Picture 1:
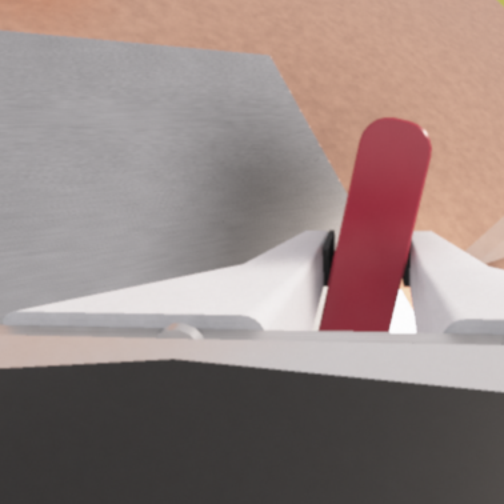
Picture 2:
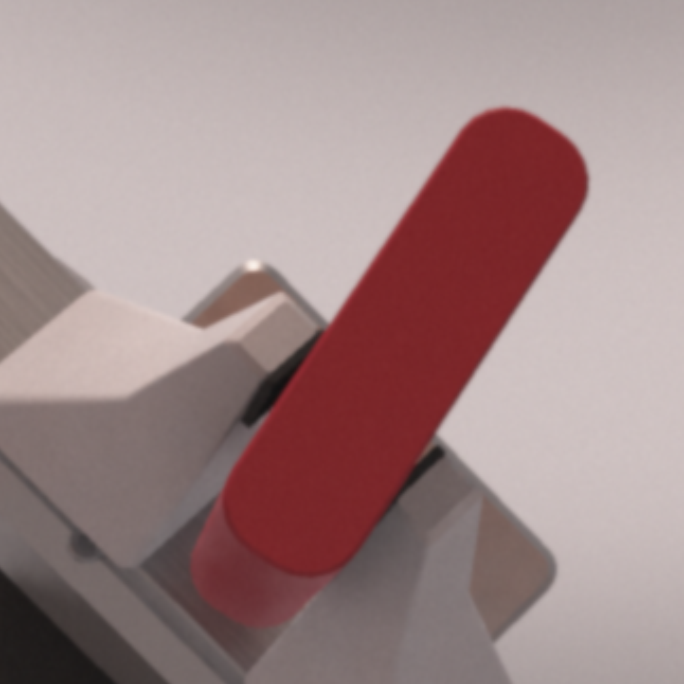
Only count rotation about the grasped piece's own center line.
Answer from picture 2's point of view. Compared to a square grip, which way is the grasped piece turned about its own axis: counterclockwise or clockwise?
Counterclockwise
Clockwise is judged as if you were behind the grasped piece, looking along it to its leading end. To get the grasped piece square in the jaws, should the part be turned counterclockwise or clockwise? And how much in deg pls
12.6° counterclockwise
